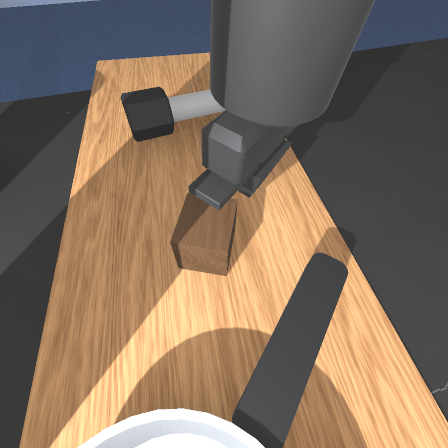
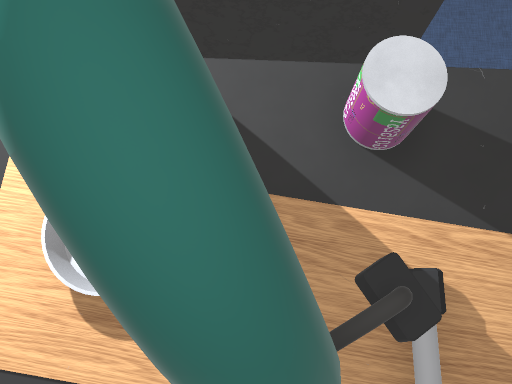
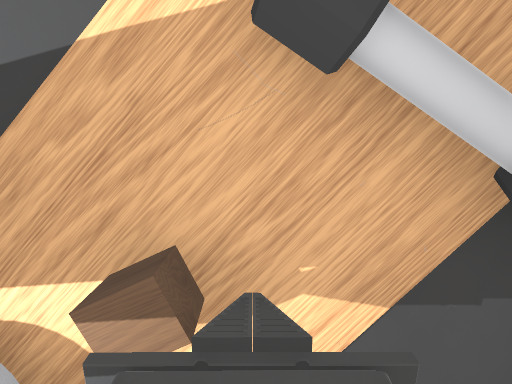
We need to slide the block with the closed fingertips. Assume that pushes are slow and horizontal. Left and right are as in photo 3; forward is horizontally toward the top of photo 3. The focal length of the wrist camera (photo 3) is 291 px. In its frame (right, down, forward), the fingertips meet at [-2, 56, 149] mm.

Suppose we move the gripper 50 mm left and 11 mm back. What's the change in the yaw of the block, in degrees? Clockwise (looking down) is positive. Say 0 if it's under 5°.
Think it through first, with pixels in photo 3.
The push goes from [252, 301] to [156, 320].
In photo 3, it goes mostly left.
The center of mass is at [145, 305].
The push's line passes below the center of mass.
Pushing left, below the center of mass, turns it clockwise.
Answer: 39

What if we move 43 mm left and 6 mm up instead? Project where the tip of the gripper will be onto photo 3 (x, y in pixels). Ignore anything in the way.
[165, 308]

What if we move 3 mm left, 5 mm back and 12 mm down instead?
[246, 299]

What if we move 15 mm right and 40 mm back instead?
[279, 370]
